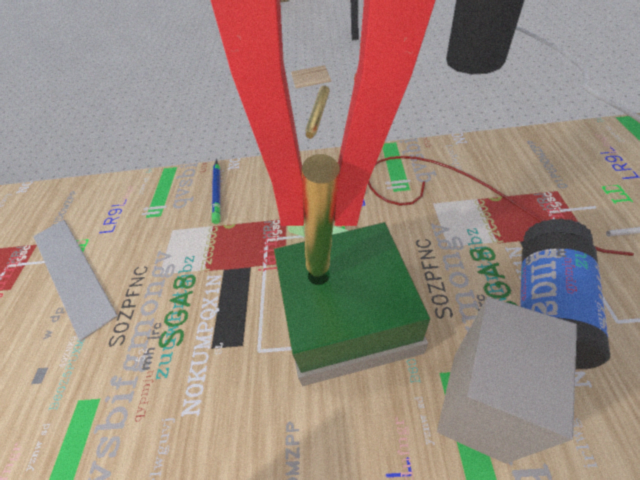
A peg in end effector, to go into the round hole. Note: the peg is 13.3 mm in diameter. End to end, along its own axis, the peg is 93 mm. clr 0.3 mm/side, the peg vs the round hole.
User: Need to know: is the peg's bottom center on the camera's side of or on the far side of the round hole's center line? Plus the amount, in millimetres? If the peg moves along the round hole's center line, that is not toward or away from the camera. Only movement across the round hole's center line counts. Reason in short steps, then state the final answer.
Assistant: Bottom at [317, 269], round hole at [318, 275]
Gap along the axis ≈ 7.6 mm
Pushed straight in, it lands at [318, 276]
Its miss has a component of 1.0 px towards the camera
Scale that way ≈ 1.38 px/mm
Offset = 1.0 / 1.38 = 0.7 mm
=> Camera's side, 0.7 mm
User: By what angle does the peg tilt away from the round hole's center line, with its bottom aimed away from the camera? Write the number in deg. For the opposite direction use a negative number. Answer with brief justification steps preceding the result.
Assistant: If it were straight, the peg would be seen about 34° from end-on
It's seen about 23° from end-on
Its upper end leans 34 - 23 = 11° towards the camera, so its bottom points away from the camera
=> 11
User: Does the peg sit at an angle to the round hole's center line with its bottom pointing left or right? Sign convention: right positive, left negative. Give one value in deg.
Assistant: -5
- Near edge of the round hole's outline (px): [320, 284]
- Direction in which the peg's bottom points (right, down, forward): [-0.02, 0.46, 0.89]
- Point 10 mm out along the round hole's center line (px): [317, 266]
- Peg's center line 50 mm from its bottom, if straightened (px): [306, 212]
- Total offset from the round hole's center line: 0.7 mm
